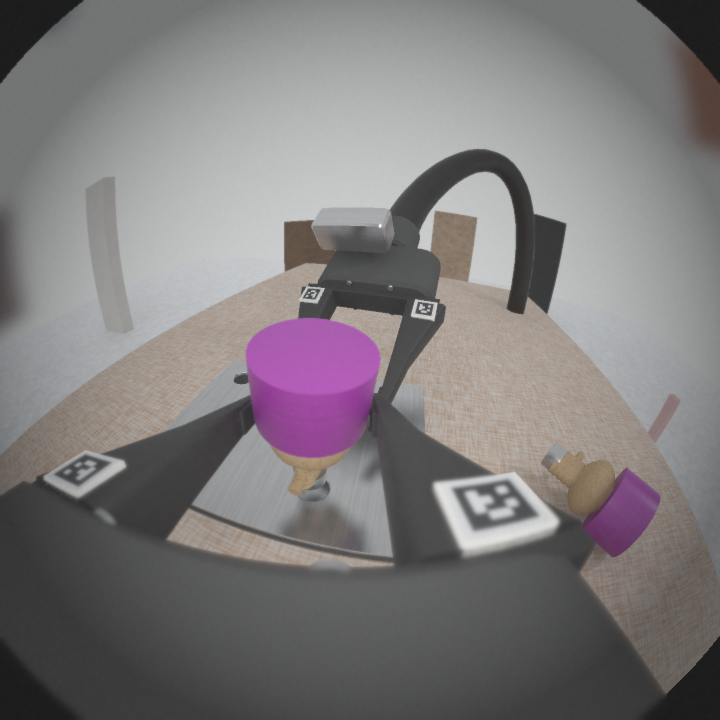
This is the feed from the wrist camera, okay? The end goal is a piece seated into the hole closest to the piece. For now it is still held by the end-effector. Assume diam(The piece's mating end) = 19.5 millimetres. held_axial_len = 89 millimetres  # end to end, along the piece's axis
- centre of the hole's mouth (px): [312, 487]
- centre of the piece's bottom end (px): [310, 476]
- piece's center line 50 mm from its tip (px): [310, 420]
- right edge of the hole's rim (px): [329, 485]
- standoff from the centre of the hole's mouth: 6.8 mm
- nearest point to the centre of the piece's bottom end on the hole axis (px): [311, 480]
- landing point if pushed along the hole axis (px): [310, 483]
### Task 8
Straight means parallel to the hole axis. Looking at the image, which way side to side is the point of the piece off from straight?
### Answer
Left
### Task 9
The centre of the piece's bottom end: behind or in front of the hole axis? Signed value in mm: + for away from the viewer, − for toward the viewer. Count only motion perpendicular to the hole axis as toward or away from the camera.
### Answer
2.8
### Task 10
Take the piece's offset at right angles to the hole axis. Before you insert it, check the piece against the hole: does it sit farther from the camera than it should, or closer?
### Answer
Farther
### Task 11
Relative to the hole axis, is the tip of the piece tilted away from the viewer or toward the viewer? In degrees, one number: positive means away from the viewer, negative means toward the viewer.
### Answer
6
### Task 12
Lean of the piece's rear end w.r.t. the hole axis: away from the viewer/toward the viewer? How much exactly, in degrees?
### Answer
toward, 6°
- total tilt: 7°
